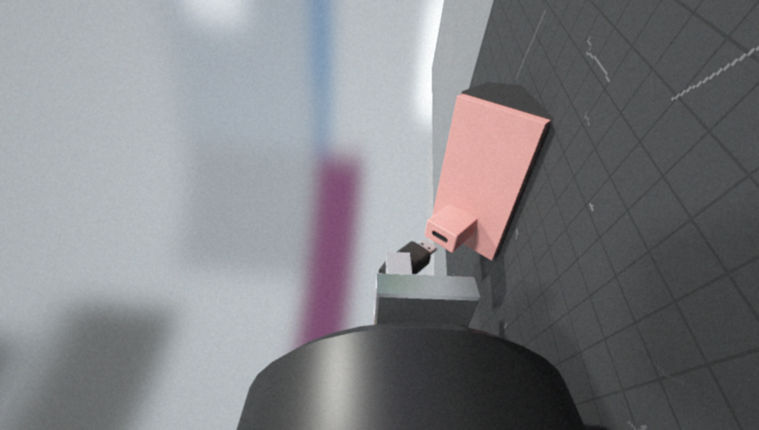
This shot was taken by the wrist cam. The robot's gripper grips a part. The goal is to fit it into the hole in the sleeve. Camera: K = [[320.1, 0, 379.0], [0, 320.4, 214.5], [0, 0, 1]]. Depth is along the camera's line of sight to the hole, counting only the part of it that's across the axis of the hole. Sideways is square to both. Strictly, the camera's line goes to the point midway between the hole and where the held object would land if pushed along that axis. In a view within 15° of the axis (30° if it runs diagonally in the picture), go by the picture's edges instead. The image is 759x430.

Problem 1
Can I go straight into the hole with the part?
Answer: Yes. It's lined up and straight, so slide it straight in.
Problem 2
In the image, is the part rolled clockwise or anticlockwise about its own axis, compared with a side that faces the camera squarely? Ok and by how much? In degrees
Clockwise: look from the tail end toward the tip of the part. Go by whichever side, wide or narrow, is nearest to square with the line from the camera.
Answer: anticlockwise, 28°
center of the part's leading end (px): (429,244)
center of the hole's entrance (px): (439,236)
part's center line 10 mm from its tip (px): (415,255)
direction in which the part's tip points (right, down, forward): [0.69, -0.41, 0.60]
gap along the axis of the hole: 7.7 mm
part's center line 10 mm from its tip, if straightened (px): (416,255)
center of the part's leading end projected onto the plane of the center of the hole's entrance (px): (439,236)
